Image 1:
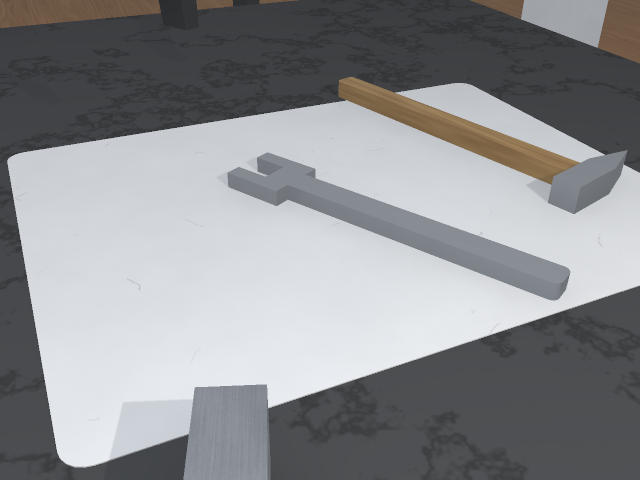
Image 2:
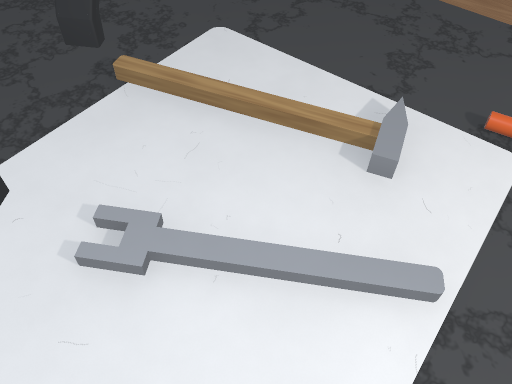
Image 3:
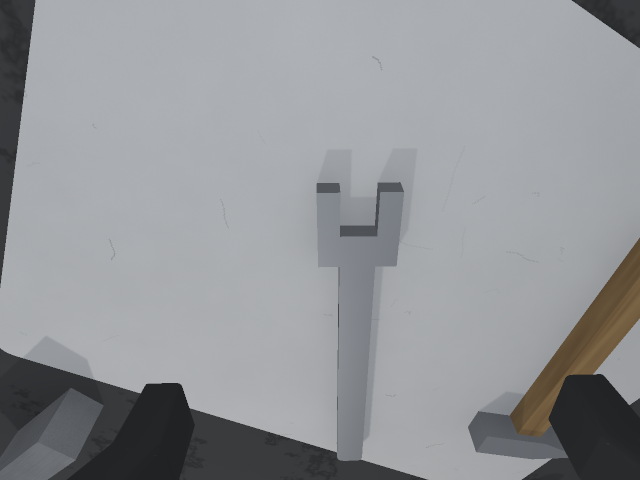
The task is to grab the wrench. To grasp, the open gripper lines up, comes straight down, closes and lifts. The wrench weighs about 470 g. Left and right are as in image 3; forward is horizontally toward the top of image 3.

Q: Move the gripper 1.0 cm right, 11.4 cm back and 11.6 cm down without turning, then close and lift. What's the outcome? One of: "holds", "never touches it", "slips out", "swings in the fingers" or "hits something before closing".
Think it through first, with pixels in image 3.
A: Open fingertips: (280, 362) and (433, 359)
Their height above the table: 0.7 cm
Way in: clear.
The fingers overlap it by 0.4 cm from their tips.
Width at the pads: 1.9 cm
Once gripped, the pads press on it head-on.
Weight: about 470 g
Center of mass: (353, 339), 1.9 cm horizontally from the middle of where it's gripped
The pads can hold that.
Answer: holds
